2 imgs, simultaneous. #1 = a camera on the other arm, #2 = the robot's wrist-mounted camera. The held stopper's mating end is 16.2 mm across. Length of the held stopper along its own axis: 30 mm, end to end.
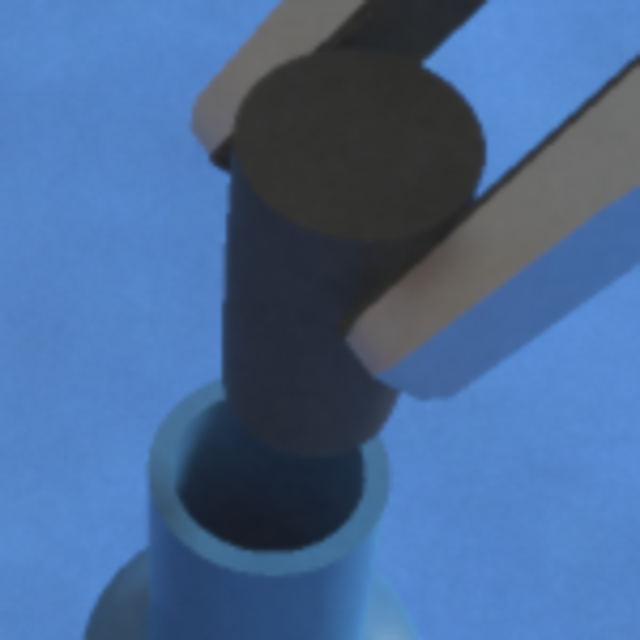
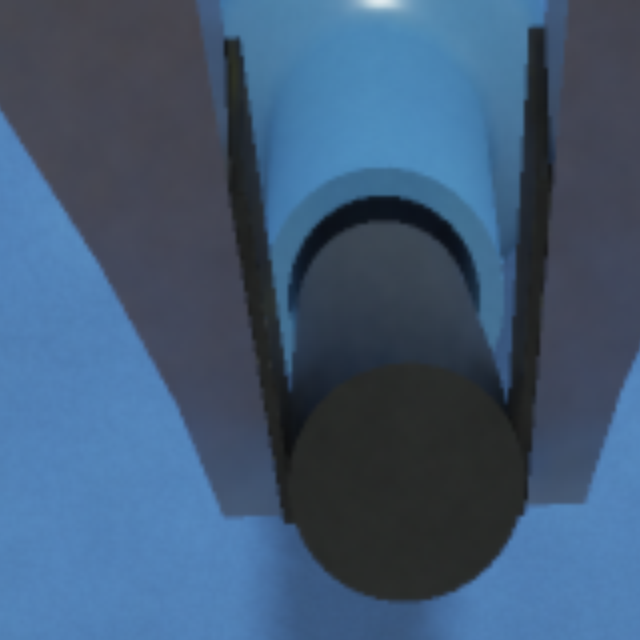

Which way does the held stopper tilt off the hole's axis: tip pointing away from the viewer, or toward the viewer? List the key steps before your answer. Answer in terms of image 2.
If it were straight, the held stopper would be seen about 23° from end-on
It's seen about 21° from end-on
Its back end leans 23 - 21 = 2° toward the viewer, so its tip points away from the viewer
Answer: away
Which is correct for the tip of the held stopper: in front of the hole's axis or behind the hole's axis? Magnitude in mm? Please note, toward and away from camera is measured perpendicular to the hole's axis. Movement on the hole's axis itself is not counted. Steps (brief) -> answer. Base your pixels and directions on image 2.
Image 2: tip at [383, 317], hole at [384, 301]
Image 1: tip at [309, 382], hole at [268, 469]
Let g be the gap along the axis, d the offset away from image 2's camera, and s the offset to the right in image 2
s ≈ -0.1 mm
In image 2 it looks 1.1 mm out along the axis: 0.39 g + 0.92 d = 1.1
In image 1 it looks 7.3 mm out along the axis: 0.54 g - 0.47 d - 0.7 s = 7.3
Solving: g = 10.5 mm, d = -3.3 mm
Answer: 3.3 mm in front
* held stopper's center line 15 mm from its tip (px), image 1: [332, 271]
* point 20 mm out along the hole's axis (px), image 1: [280, 330]
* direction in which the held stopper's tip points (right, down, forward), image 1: [0.02, 0.55, 0.83]
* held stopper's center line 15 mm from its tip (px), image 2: [394, 398]
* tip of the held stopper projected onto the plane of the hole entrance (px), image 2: [381, 260]
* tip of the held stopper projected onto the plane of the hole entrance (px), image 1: [301, 453]
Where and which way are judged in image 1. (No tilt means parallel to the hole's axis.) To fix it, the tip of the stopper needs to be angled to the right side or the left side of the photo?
It needs to be angled to the right side.
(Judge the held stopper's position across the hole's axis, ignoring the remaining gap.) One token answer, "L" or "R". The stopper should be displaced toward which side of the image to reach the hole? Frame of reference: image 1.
L
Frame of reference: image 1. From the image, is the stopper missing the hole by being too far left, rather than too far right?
No
